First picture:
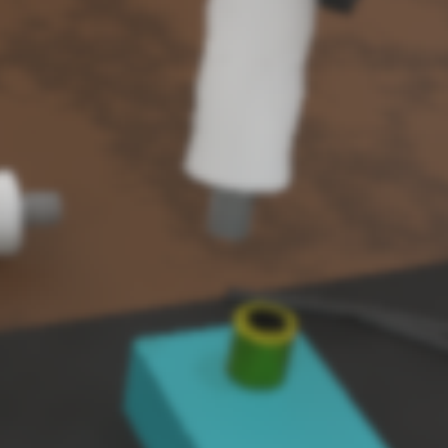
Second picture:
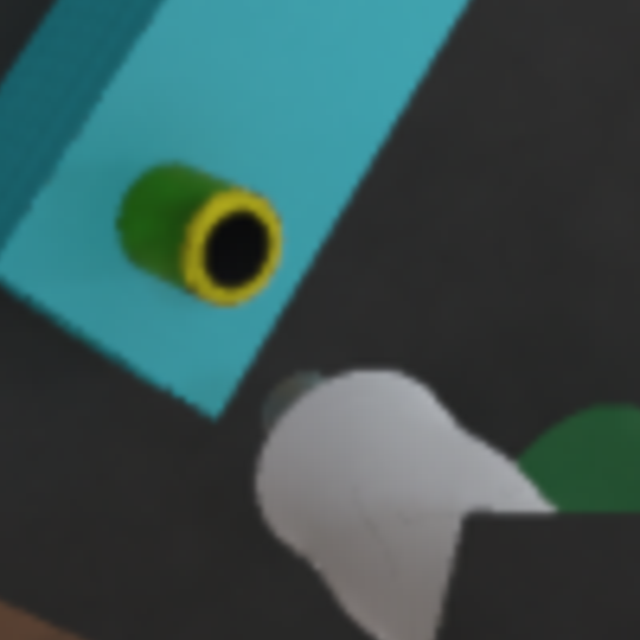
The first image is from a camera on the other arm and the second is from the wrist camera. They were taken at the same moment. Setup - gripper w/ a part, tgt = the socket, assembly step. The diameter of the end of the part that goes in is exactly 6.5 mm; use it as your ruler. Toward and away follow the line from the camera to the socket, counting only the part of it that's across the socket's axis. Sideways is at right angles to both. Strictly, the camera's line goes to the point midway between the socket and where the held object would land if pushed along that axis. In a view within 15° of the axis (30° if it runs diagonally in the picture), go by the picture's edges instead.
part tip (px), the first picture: (227,231)
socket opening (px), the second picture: (236,249)
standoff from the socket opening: 0.011 m
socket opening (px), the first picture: (266,320)
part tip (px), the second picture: (299,409)
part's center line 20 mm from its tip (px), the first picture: (247,104)

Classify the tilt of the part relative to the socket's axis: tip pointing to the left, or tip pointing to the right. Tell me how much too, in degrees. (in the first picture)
right, 1.7°

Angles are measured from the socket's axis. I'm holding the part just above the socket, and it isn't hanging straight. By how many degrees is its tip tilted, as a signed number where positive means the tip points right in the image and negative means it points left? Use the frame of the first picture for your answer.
1.7°

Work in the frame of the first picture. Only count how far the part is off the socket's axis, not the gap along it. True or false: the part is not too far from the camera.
False

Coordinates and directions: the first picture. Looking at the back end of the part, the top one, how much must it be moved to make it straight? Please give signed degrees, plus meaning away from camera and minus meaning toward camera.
-13.1°

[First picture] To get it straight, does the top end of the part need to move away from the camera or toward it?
Toward
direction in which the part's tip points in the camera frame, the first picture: [-0.13, 0.94, 0.32]
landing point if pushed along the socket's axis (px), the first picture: (216,290)
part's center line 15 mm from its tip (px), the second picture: (390,500)
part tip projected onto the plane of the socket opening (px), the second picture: (216,367)
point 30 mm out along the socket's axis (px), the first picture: (303,149)
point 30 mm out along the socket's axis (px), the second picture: (488,356)
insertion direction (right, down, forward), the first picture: [-0.12, 0.84, 0.53]
